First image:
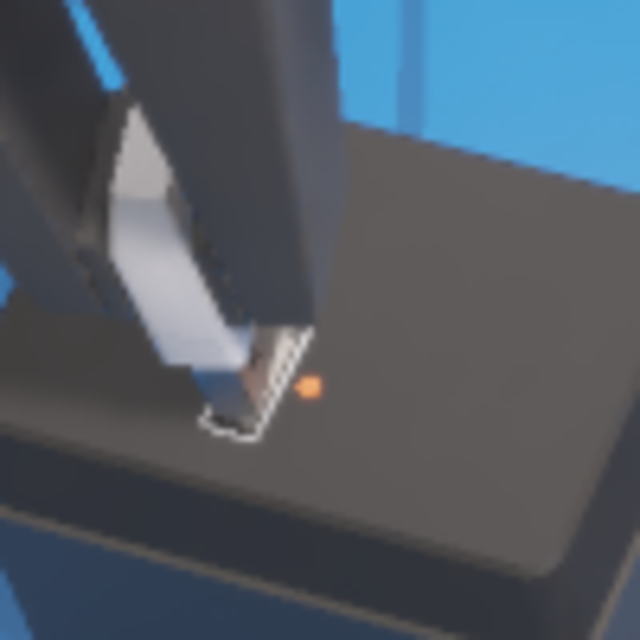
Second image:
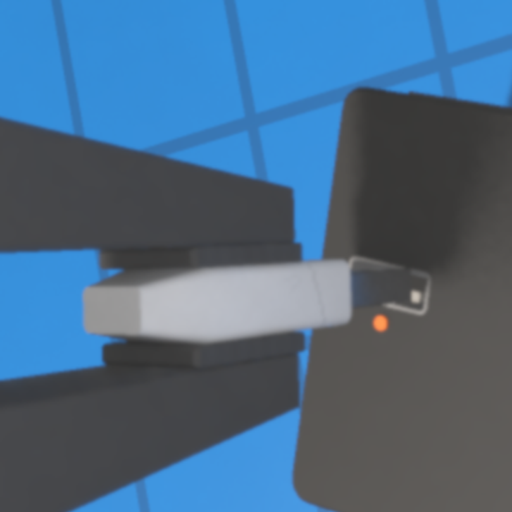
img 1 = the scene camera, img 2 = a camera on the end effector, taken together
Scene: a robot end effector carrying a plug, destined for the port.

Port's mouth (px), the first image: (257, 374)
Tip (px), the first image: (250, 359)
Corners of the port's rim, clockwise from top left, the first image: (260, 310), (310, 323), (253, 438), (203, 424)
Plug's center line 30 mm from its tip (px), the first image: (170, 197)
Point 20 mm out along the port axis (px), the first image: (211, 249)
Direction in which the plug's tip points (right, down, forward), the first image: [0.18, 0.58, 0.80]
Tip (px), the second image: (377, 284)
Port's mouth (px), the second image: (387, 285)
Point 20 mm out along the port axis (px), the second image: (283, 297)
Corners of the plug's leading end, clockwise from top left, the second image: (343, 268), (412, 267), (413, 301), (344, 301)
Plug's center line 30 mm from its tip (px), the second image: (182, 303)
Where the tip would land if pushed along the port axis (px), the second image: (388, 283)
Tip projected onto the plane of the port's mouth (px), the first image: (255, 372)
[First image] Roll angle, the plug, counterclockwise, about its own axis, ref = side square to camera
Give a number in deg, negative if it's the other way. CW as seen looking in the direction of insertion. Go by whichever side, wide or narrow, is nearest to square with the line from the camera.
-34
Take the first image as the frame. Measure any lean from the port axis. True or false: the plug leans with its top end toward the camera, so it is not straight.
True
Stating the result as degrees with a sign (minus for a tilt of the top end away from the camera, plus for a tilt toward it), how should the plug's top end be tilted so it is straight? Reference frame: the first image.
-5°
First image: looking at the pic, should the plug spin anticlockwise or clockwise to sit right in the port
clockwise
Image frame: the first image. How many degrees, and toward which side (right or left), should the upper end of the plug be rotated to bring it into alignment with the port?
3° to the right
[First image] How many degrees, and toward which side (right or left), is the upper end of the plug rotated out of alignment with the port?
3° to the left
